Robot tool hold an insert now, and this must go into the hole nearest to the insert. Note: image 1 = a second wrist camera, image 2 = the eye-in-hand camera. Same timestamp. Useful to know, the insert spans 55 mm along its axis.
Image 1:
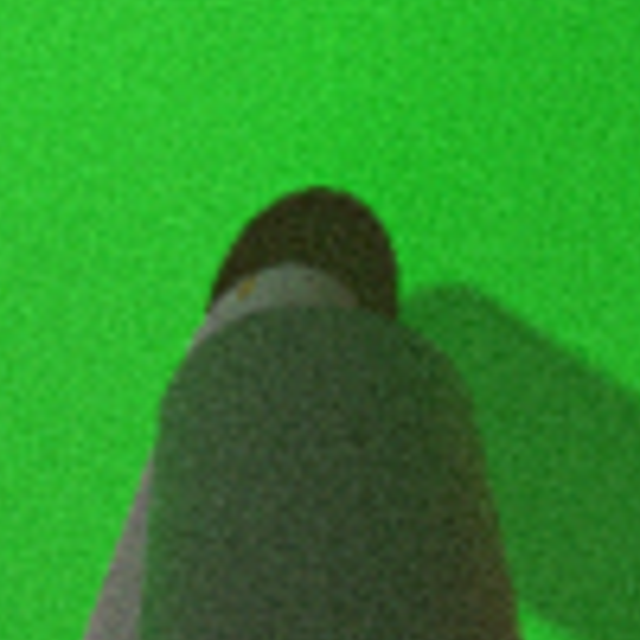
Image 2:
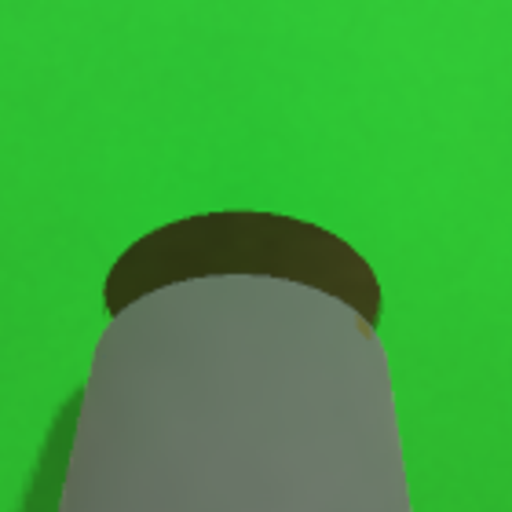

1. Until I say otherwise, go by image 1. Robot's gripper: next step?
It's lined up and straight, so slide it straight in.
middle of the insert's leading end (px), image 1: (272, 400)
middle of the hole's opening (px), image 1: (301, 317)
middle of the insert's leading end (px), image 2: (240, 369)
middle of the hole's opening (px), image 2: (242, 302)
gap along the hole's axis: 10.4 mm
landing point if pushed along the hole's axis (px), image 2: (241, 296)
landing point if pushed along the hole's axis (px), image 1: (295, 316)

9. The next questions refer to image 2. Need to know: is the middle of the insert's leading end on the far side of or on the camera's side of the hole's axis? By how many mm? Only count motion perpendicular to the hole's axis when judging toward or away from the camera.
0.3 mm to the camera's side

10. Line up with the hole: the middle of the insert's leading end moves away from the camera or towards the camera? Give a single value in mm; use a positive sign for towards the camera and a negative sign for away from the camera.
-0.3
